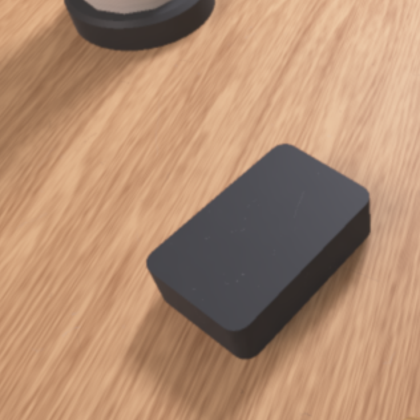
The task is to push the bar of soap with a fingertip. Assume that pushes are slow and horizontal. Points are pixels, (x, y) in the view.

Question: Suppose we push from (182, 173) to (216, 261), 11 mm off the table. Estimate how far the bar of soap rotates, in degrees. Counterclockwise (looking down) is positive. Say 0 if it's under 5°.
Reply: 25
